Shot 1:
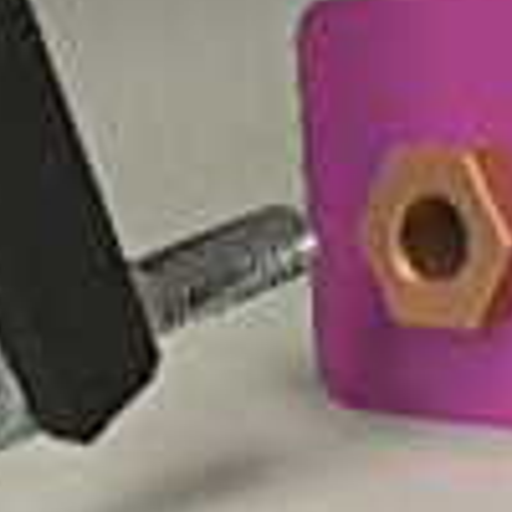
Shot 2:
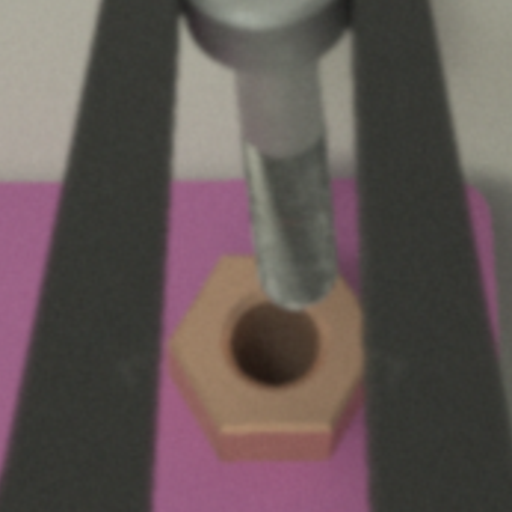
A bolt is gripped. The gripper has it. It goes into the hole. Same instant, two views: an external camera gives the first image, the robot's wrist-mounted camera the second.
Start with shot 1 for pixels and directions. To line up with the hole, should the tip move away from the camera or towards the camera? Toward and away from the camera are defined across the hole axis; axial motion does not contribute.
Towards
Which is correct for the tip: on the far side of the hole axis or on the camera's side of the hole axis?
Far side
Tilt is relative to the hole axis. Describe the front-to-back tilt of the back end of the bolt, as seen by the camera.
Leaning toward the camera
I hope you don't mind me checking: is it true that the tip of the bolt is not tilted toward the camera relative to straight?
Yes
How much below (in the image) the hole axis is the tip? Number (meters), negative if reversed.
-0.0031
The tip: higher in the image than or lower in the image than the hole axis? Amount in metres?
0.0031 m higher
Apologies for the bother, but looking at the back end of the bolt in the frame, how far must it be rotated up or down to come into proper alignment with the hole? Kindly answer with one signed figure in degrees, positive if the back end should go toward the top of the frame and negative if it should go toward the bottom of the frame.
+4.6°
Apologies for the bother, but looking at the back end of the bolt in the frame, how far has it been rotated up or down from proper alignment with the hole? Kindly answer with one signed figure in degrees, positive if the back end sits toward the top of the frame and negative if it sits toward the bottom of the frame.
-4.6°
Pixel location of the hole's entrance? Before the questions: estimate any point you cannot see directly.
[428, 241]
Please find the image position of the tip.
[288, 239]
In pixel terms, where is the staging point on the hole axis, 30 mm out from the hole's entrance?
[181, 313]
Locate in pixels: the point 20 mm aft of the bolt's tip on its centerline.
[126, 306]
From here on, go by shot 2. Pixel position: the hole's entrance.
[275, 338]
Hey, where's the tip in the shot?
[298, 274]
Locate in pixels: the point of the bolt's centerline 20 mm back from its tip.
[281, 115]
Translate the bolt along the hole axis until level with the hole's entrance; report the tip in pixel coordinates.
[295, 372]
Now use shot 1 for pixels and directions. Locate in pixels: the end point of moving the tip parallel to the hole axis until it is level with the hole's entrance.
[411, 205]
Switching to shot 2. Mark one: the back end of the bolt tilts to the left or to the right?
left
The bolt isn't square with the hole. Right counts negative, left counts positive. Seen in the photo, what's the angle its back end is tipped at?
4.2°
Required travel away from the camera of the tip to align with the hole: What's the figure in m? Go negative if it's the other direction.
+0.0028
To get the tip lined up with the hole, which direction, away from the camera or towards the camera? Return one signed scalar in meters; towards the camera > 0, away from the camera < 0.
-0.0028
